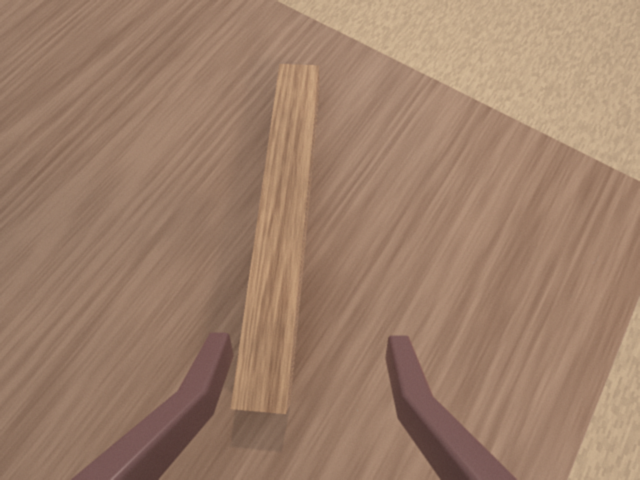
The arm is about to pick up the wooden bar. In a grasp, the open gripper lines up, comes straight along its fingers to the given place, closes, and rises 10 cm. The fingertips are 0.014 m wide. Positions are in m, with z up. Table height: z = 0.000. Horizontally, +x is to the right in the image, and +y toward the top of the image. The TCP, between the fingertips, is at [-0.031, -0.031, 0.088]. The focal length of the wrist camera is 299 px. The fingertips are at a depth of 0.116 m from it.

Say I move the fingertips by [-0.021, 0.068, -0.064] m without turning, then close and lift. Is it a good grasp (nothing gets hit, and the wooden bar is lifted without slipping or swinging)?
Yes.

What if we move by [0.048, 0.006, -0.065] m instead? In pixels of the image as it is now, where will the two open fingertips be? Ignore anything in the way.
[344, 328] and [445, 330]

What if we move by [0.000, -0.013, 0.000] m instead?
[228, 382] and [388, 385]
